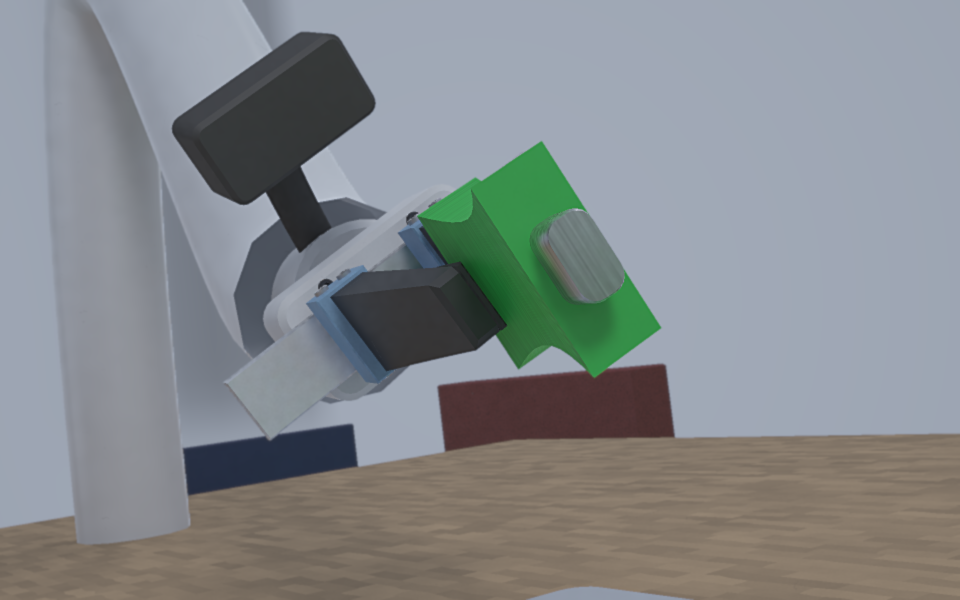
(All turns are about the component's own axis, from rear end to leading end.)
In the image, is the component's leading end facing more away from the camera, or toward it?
toward

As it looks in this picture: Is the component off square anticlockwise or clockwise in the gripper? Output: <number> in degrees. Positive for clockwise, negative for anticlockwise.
4

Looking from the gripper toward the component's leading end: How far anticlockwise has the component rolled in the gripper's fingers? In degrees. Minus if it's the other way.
4

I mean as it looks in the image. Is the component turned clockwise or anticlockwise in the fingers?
clockwise

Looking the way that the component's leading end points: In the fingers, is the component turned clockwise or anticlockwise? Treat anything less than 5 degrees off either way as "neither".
neither
